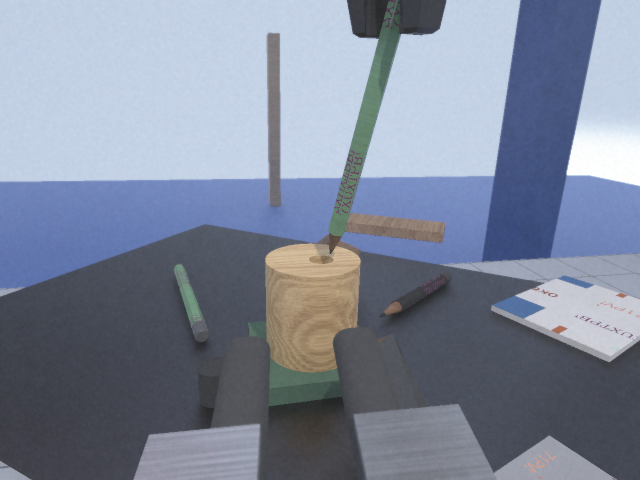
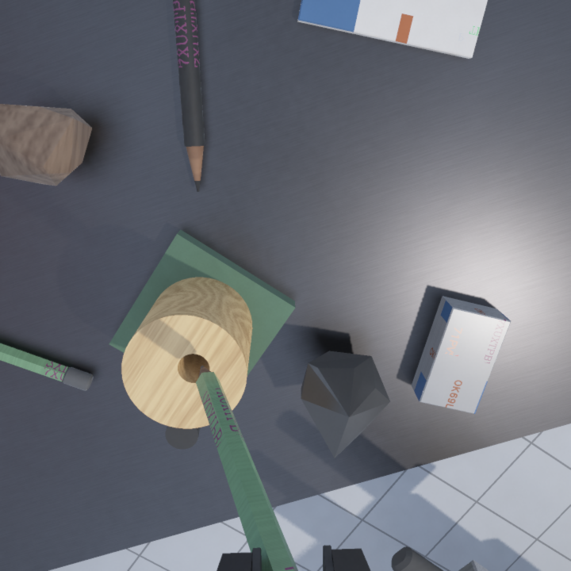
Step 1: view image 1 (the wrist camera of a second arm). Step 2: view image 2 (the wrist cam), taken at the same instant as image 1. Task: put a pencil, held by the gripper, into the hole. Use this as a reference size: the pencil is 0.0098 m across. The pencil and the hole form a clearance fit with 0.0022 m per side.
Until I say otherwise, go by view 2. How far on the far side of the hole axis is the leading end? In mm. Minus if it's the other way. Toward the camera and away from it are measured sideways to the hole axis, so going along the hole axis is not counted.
-4
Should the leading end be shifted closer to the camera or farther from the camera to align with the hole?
Farther
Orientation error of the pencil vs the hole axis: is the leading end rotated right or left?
Left
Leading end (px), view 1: (330, 253)
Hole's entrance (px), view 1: (321, 259)
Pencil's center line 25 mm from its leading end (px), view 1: (340, 215)
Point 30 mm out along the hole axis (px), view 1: (322, 209)
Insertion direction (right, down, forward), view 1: [-0.02, 0.95, 0.31]
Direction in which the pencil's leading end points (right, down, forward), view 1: [-0.22, 0.85, 0.48]
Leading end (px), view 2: (202, 366)
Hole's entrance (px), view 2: (193, 368)
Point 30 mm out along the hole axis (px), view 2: (182, 402)
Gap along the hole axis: 4 mm
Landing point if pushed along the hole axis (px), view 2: (203, 362)
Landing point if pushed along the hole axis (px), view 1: (330, 260)
